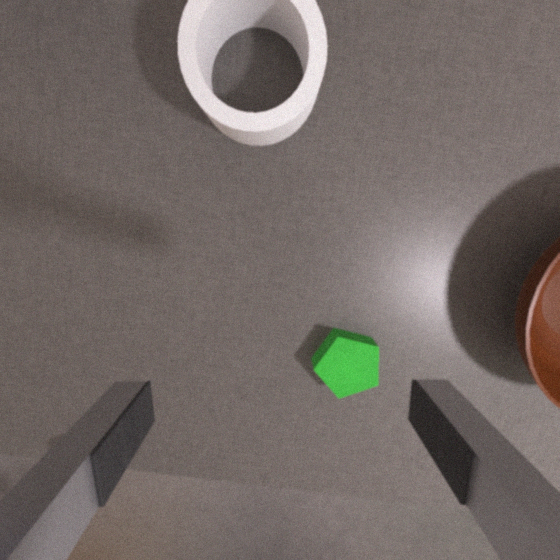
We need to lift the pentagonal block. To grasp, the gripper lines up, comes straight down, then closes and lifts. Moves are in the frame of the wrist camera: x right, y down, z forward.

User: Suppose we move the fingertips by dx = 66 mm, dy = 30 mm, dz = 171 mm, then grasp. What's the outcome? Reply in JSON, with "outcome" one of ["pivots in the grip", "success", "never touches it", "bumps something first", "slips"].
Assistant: {"outcome": "success"}

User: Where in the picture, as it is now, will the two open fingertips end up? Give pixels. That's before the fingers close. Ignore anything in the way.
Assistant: (293, 361) and (401, 360)

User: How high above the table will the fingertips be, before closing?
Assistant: 8 mm

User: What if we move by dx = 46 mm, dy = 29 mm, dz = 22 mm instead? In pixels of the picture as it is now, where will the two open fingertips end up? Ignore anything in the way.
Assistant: (266, 442) and (485, 441)

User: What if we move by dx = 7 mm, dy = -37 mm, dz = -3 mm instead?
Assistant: (167, 313) and (429, 311)
